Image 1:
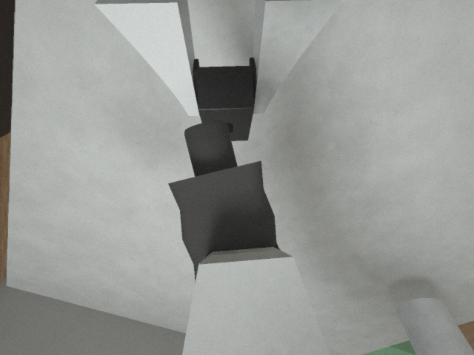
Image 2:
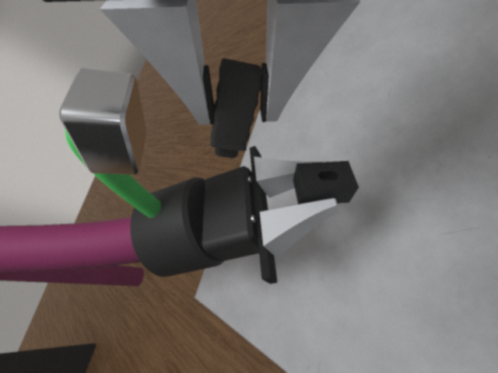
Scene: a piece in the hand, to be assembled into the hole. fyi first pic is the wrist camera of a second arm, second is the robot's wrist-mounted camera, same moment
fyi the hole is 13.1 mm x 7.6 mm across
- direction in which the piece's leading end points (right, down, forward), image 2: [-0.21, 0.72, 0.66]
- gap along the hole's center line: 29.2 mm
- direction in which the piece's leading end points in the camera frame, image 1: [-0.24, -0.97, -0.03]

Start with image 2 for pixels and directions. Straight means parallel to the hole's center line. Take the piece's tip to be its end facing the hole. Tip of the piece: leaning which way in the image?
Left

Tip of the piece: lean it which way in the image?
Right
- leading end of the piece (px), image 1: x=206, y=130
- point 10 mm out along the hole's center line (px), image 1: x=226, y=148

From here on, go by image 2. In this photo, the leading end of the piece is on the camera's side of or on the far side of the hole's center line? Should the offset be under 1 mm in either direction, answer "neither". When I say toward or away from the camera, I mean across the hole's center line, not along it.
camera's side

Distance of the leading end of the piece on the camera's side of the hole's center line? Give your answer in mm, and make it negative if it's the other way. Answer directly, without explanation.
19.9
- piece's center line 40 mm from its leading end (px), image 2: x=239, y=79
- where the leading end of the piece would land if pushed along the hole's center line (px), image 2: x=229, y=184
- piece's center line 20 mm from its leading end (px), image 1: x=233, y=237
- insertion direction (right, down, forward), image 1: [-0.05, -0.98, 0.21]
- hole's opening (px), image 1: x=225, y=128

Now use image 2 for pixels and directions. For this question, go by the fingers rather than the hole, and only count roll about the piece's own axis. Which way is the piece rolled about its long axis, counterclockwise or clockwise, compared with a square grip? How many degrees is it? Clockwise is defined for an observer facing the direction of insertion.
counterclockwise, 2.2 degrees
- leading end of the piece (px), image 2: x=226, y=153

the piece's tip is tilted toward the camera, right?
yes

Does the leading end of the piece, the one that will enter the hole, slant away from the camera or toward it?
toward

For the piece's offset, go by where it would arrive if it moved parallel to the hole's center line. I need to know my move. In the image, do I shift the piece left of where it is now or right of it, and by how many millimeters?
Right of it, 61.9 mm

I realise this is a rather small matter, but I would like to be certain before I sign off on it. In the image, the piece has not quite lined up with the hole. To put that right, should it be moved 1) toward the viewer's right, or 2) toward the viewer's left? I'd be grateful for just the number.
1
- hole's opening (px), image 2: x=328, y=175
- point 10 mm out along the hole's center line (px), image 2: x=332, y=165

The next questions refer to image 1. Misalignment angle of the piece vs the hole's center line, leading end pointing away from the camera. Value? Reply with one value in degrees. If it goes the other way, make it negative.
-13.1
